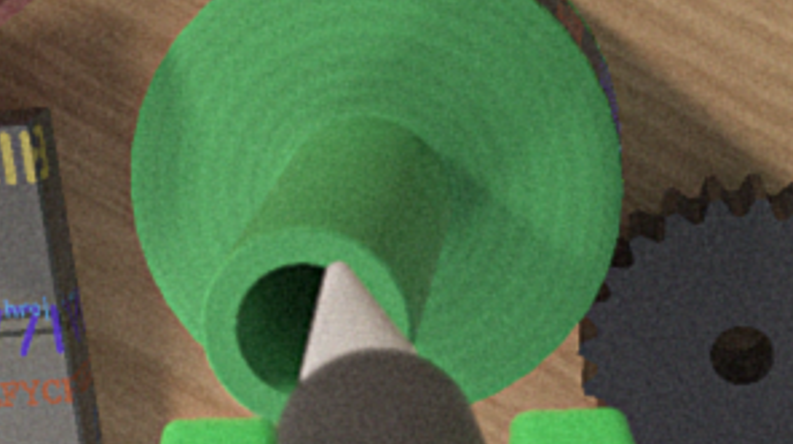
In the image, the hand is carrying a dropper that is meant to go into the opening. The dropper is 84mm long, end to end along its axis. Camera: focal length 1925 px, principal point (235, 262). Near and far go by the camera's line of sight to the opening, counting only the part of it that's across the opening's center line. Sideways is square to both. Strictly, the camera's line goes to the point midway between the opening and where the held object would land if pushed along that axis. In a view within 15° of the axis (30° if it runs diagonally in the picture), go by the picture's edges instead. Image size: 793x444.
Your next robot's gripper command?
Swing the dropper's rear end 7 degrees to the left and 8 degrees further from the camera, pivoting on its tip. Shift the dropper 1.10 cm further from the camera. Then push it straight in.
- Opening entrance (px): (305, 331)
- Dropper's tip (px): (339, 274)
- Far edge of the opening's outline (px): (277, 391)
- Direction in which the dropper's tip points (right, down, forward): [0.01, -0.20, 0.98]
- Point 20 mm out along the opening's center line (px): (270, 406)
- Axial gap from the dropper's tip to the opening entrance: 1.41 cm
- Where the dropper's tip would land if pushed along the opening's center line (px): (359, 230)
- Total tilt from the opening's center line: 11 degrees
